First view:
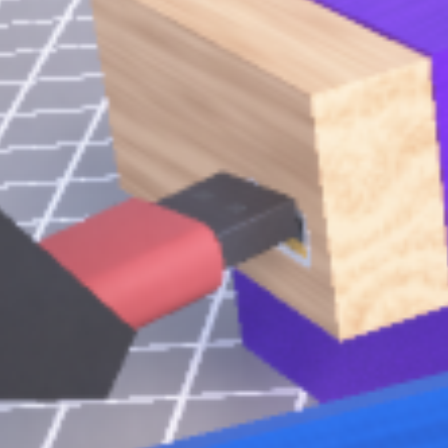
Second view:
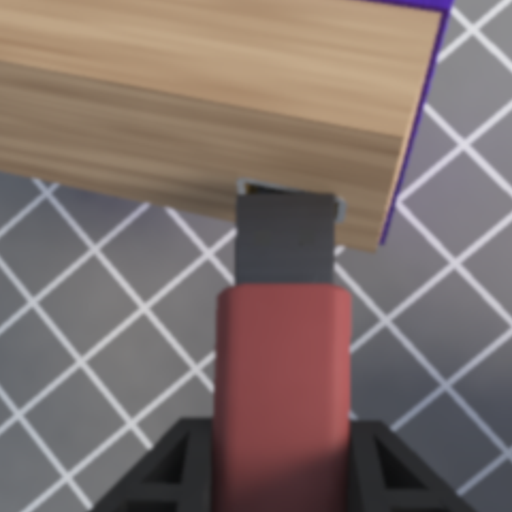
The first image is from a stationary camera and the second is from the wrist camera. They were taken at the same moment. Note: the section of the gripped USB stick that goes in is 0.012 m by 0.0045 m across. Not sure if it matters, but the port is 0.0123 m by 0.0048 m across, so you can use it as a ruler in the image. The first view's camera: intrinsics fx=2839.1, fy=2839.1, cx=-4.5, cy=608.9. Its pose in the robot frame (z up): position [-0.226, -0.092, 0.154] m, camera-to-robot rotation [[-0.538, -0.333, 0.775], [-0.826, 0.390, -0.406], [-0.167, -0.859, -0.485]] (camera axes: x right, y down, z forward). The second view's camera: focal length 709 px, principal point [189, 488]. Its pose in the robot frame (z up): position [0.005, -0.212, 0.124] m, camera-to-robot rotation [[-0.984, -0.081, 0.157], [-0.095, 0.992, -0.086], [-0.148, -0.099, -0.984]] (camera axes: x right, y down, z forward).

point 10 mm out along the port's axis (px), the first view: [196, 248]
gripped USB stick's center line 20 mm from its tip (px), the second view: [281, 358]
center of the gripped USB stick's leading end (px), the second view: [285, 201]
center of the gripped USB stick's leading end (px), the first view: [261, 202]
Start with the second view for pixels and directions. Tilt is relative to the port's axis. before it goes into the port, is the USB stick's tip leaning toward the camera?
no
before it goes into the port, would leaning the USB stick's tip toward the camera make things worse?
no
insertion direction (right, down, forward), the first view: [0.92, -0.32, 0.25]
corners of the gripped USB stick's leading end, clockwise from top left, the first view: [222, 169], [296, 197], [300, 235], [226, 206]
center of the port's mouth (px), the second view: [291, 200]
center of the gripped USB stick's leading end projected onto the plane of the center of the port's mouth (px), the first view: [274, 197]
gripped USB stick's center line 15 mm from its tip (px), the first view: [154, 252]
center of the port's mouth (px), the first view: [279, 222]
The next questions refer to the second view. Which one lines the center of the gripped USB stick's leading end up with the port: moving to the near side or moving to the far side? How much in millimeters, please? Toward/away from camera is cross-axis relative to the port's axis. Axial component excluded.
2.7 mm to the far side
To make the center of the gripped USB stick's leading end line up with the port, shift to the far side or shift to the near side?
far side
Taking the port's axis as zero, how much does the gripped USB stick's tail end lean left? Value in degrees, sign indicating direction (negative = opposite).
-14.8
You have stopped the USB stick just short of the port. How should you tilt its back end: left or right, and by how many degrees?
Left, 14.8°
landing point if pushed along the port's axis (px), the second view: [288, 189]
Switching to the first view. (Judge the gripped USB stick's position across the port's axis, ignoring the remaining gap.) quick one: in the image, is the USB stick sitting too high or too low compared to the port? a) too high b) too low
a
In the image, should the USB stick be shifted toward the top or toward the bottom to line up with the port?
Toward the bottom
